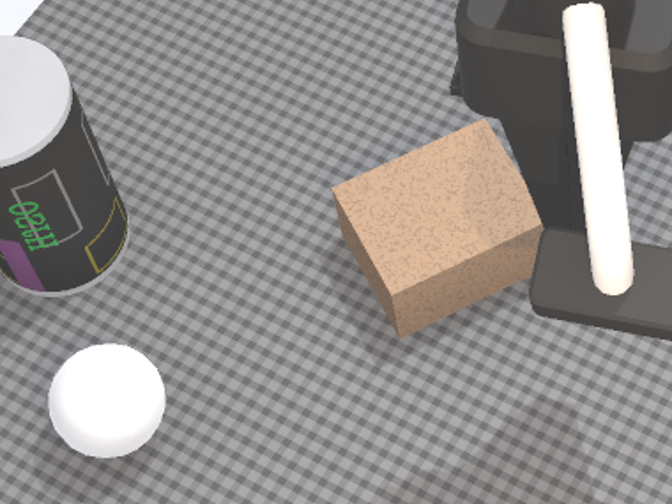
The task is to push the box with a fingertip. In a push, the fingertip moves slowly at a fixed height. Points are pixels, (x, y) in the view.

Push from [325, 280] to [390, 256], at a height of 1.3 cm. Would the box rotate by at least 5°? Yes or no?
No
